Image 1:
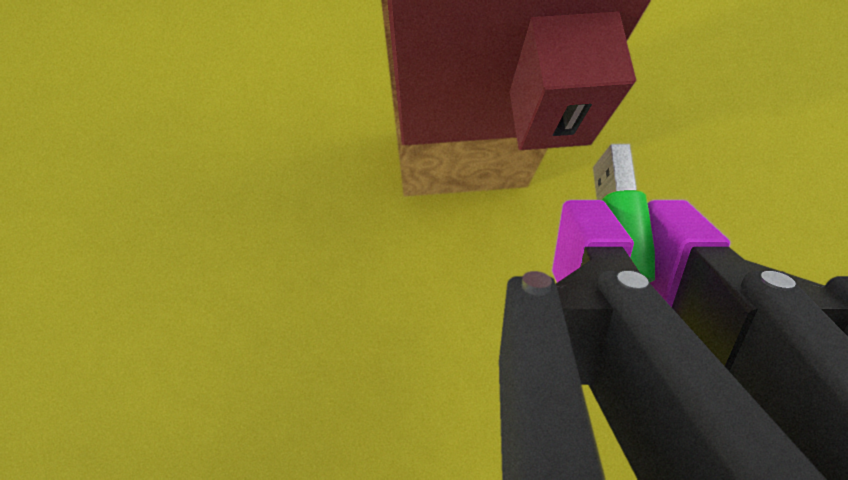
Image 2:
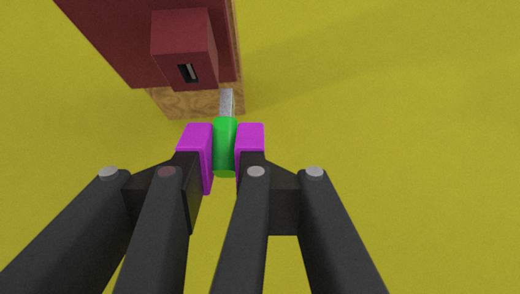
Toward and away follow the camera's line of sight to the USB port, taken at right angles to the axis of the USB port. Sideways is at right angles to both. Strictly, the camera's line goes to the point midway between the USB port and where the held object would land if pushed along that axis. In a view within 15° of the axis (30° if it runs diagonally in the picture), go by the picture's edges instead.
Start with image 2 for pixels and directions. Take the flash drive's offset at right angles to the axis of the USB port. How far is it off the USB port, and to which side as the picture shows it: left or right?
14.0 mm to the right
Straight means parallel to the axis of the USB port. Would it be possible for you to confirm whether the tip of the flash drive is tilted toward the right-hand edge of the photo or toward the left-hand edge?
It is tilted toward the right-hand edge.
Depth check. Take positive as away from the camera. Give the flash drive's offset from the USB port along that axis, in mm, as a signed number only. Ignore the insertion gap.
+9.8
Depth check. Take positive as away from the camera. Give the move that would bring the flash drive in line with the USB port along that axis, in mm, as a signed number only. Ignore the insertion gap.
-9.8
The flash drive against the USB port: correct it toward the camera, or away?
toward the camera
